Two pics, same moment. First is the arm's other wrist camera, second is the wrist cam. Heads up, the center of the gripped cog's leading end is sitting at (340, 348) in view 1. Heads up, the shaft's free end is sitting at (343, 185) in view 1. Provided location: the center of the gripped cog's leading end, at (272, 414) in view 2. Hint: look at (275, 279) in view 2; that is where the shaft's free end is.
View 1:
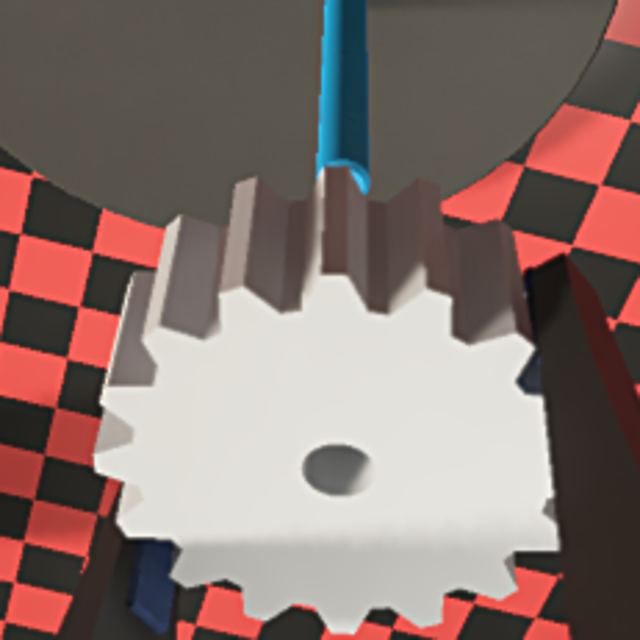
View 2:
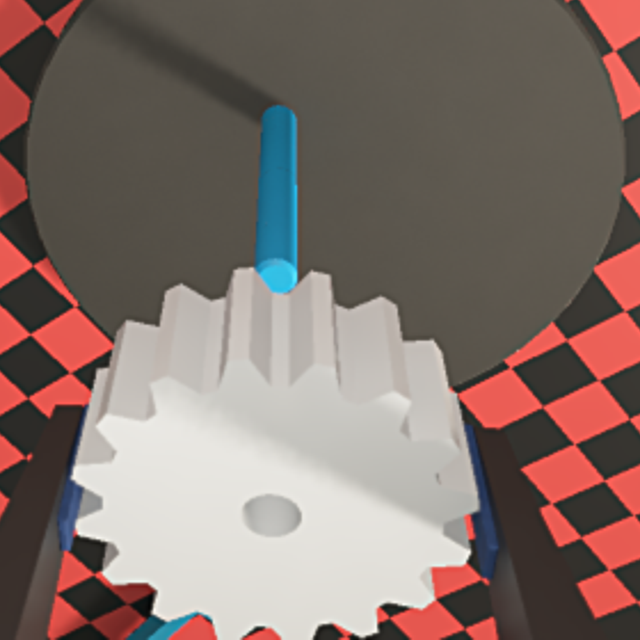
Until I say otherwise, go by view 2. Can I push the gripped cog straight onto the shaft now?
Yes. It's lined up and straight, so guide it straight on.
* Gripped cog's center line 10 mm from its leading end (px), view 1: (339, 423)
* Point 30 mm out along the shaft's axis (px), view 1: (340, 365)
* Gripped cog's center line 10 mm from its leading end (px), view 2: (271, 477)
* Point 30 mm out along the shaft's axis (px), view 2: (272, 428)
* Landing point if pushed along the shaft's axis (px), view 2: (275, 279)
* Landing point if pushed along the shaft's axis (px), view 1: (343, 185)
